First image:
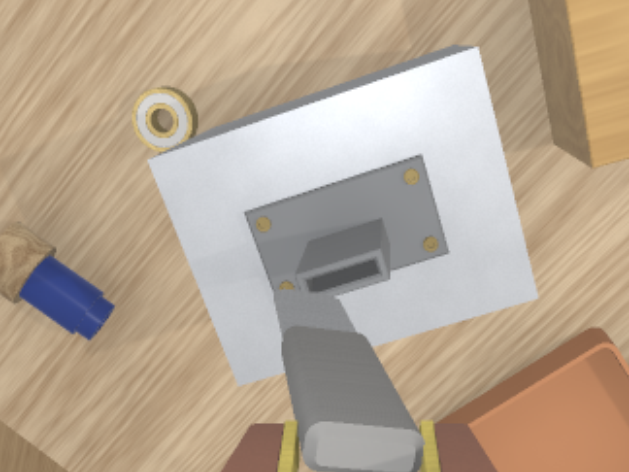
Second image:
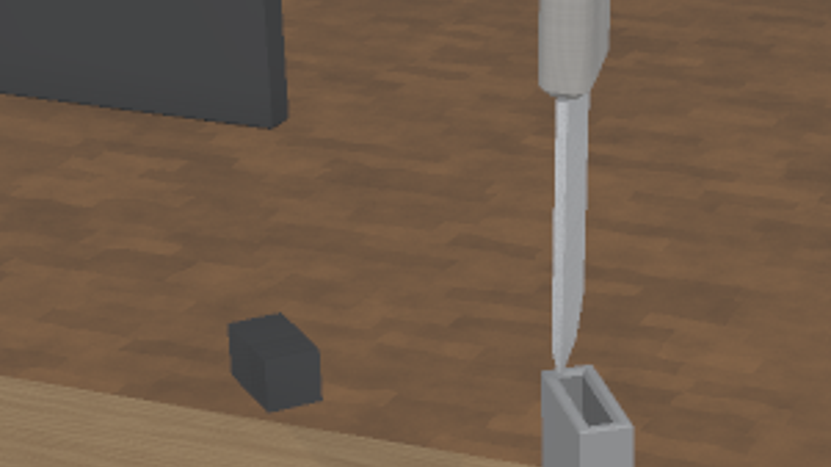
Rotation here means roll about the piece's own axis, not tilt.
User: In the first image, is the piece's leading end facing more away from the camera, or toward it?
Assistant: away
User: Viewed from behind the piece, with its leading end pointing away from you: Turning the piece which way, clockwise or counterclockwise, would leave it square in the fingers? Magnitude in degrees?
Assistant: counterclockwise, 9°
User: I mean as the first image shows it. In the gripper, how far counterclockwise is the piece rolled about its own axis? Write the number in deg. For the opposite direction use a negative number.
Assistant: -9
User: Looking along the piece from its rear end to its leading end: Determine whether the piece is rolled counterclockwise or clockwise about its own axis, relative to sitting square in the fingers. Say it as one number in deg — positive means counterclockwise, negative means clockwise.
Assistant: -9
